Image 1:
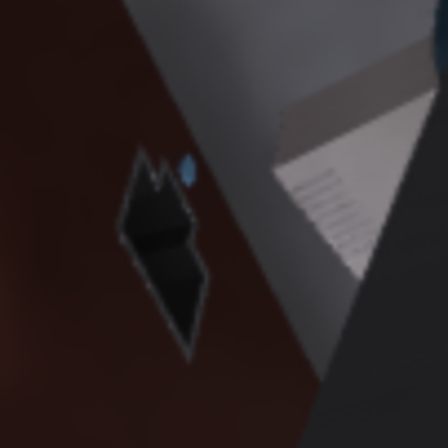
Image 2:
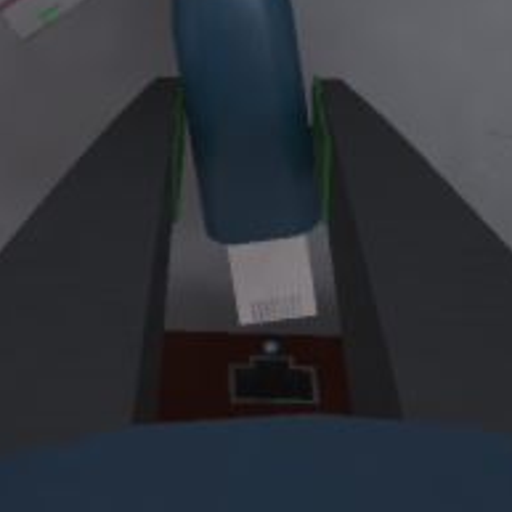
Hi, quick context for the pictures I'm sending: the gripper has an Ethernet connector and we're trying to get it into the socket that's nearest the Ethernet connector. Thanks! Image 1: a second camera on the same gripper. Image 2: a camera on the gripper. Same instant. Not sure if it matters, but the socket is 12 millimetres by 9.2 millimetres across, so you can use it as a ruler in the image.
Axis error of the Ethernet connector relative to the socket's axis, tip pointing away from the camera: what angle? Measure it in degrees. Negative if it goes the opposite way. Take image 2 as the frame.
-1
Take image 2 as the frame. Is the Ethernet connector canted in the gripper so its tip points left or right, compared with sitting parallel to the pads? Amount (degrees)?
Right, 9 degrees
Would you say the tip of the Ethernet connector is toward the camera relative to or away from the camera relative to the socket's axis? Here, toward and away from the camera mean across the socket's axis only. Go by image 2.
Away
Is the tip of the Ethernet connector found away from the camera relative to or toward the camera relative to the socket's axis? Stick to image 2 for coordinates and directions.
Away
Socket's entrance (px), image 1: (164, 252)
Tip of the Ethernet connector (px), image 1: (318, 195)
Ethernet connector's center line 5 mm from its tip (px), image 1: (375, 167)
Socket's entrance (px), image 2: (273, 383)
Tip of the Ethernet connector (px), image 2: (277, 308)
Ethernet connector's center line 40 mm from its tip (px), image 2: (239, 64)
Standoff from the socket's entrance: 12.0 mm
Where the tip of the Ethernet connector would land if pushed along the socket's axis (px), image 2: (273, 375)
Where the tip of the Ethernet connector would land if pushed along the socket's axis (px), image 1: (169, 235)
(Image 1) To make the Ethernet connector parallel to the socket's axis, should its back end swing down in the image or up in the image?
Down
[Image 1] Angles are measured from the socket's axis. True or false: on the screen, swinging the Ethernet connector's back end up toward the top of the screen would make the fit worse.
True
